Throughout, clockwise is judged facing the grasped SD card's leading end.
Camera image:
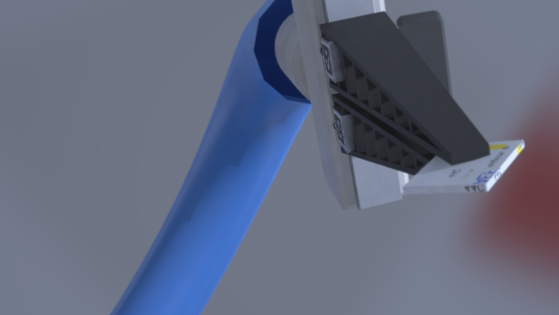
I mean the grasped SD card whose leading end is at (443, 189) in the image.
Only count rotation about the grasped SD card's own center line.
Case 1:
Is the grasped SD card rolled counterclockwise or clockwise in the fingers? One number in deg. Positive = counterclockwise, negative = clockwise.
6
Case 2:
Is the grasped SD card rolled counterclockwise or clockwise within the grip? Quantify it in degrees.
counterclockwise, 6°
